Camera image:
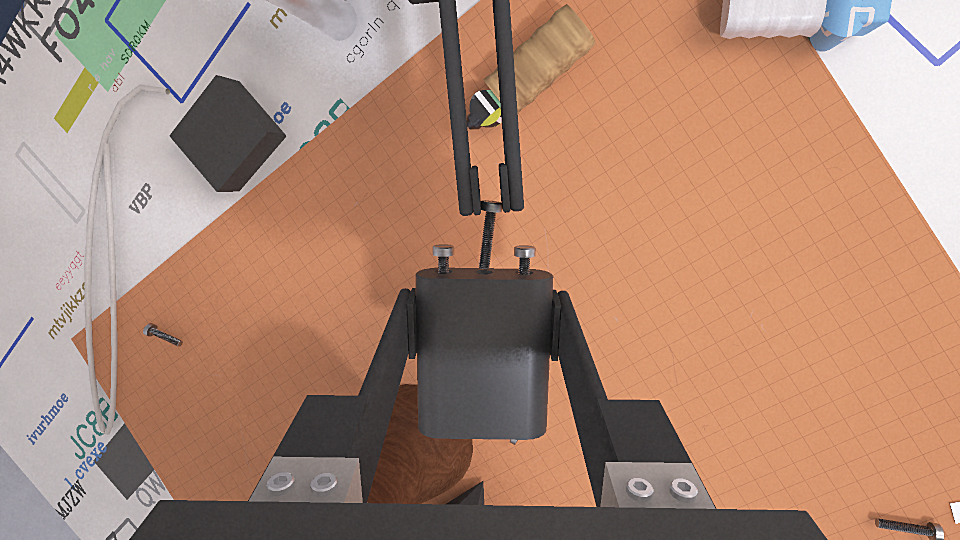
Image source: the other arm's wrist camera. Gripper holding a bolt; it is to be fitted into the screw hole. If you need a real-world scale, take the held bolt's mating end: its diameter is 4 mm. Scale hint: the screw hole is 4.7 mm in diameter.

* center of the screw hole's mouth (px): [483, 272]
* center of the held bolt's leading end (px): [483, 268]
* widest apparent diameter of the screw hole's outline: 13 px
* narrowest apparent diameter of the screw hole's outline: 3 px
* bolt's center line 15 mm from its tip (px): [489, 226]
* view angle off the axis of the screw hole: 77°
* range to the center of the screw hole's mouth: 18.6 cm
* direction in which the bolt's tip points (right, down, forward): [-0.12, 0.97, 0.23]
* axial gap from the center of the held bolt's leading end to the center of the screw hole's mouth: 1.4 mm
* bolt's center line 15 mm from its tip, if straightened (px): [484, 225]
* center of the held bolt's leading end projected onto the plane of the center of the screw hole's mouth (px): [483, 272]
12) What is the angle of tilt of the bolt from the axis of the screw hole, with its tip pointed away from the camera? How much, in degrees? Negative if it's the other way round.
0
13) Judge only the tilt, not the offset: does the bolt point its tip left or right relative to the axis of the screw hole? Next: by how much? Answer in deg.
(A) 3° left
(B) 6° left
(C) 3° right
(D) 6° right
B
